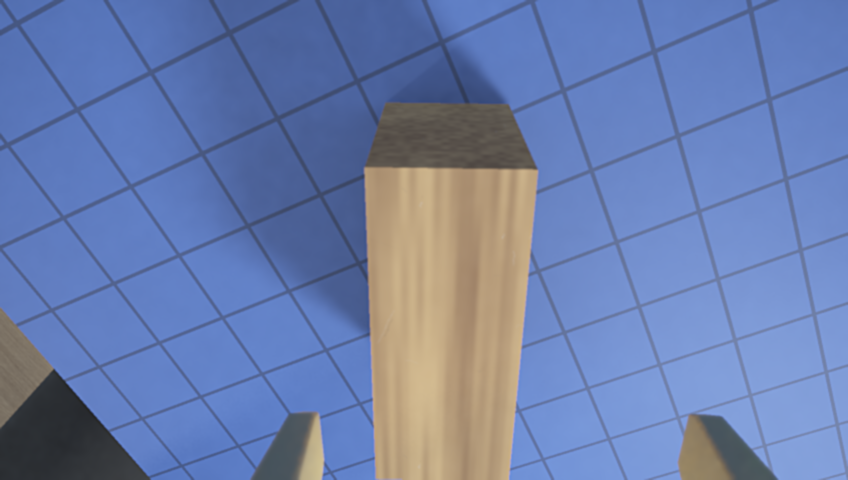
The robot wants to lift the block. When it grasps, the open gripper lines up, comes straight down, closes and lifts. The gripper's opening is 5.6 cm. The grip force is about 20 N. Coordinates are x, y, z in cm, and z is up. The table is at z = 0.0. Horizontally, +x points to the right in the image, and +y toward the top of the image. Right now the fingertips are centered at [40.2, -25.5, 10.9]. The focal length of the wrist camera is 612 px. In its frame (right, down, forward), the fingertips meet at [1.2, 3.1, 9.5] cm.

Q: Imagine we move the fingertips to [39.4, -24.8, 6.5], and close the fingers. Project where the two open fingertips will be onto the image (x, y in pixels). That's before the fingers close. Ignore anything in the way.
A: [319, 263] and [579, 264]

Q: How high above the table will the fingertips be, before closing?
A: 6.5 cm

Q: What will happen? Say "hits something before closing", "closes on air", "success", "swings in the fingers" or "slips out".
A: closes on air

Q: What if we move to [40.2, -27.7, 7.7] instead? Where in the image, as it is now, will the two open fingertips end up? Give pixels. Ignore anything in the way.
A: [353, 404] and [610, 406]

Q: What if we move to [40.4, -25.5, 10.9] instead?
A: [338, 437] and [699, 440]

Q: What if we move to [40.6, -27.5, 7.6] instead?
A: [373, 397] and [630, 398]
